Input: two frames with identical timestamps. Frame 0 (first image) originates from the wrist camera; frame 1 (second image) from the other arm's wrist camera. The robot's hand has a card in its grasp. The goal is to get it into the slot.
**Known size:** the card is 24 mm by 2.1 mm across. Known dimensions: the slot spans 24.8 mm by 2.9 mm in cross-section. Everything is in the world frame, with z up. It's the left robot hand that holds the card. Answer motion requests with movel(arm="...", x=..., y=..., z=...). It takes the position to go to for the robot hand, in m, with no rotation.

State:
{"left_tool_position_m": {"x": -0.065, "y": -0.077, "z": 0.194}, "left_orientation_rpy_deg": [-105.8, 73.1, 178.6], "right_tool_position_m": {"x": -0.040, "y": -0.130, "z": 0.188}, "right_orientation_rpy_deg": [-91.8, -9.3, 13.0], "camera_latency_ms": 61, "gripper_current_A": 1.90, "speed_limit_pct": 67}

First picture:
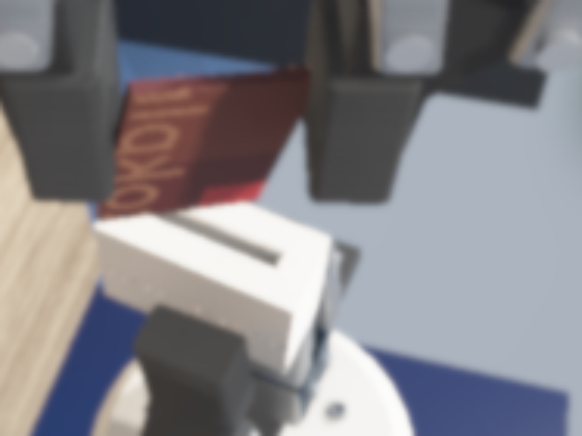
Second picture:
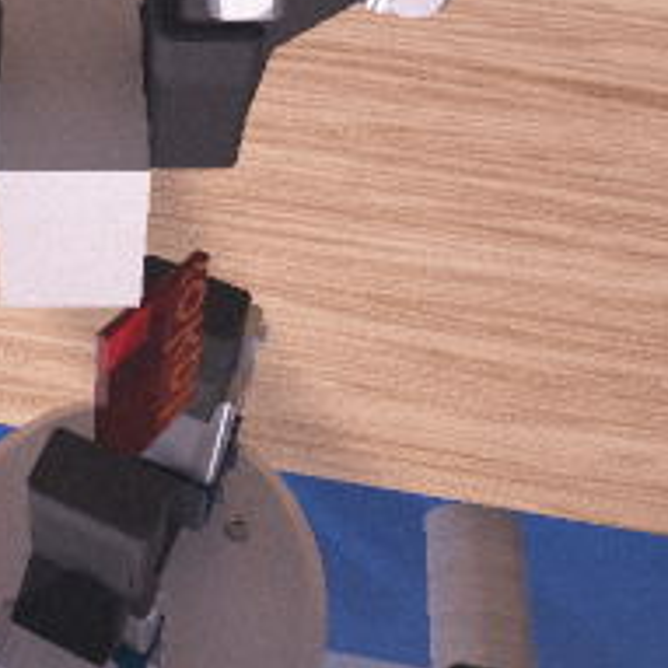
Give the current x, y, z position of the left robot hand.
{"x": -0.065, "y": -0.077, "z": 0.194}

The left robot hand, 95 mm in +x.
movel(arm="left", x=0.030, y=-0.077, z=0.194)
